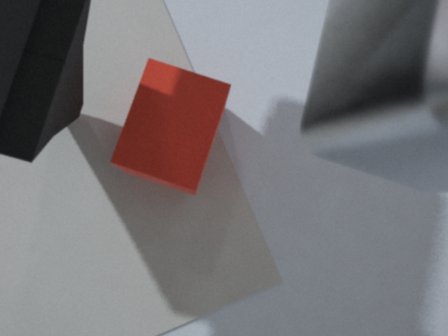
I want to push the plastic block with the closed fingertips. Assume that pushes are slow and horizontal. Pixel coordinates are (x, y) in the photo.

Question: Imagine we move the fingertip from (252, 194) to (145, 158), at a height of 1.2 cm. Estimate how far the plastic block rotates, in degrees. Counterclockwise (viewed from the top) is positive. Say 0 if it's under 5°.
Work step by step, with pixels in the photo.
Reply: In the photo, it goes mostly left.
The center of mass is at (173, 131).
The push's line passes below the center of mass.
Pushing left, below the center of mass, turns it clockwise.
Answer: -44
